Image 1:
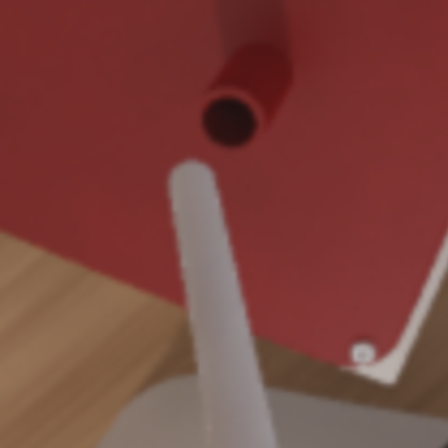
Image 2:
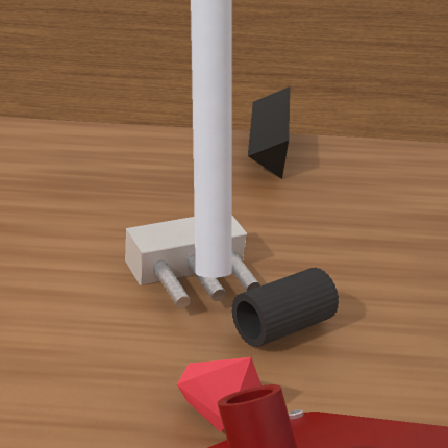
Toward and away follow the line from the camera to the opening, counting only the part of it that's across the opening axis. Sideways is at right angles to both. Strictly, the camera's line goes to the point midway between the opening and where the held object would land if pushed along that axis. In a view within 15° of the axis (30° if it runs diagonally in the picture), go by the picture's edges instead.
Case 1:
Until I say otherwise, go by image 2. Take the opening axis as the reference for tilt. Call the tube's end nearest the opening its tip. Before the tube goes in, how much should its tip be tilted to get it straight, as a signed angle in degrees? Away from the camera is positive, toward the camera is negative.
-13°
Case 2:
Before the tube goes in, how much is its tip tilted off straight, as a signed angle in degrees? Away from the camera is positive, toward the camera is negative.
+13°
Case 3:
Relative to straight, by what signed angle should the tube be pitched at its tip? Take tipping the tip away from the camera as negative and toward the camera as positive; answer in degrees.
+13°
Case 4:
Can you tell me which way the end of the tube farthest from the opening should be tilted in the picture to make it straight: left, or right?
Left
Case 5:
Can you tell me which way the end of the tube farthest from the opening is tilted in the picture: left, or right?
Right
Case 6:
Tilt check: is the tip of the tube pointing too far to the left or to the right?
left
